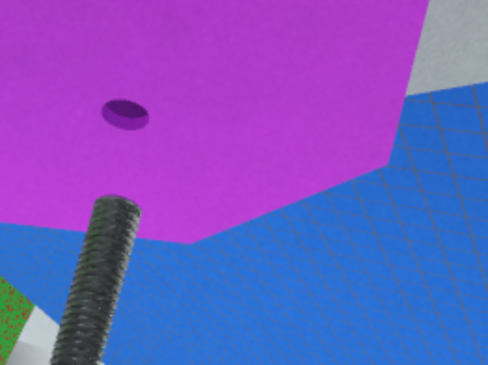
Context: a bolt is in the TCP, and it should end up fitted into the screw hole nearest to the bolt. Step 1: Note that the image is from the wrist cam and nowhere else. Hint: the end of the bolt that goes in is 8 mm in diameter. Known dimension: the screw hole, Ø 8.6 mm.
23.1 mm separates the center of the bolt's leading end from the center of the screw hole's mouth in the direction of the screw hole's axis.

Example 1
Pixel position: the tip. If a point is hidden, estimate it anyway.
(118, 206)
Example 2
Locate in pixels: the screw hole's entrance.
(125, 115)
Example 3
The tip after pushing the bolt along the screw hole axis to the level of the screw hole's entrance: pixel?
(148, 83)
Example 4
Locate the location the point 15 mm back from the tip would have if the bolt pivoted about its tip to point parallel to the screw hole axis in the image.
(97, 292)
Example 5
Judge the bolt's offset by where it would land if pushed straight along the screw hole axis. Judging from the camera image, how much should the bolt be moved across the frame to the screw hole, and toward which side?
3 mm toward the left
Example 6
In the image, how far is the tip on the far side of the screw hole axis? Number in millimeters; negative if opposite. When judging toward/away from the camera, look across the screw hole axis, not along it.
-10
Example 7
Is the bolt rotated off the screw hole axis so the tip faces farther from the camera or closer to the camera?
Closer
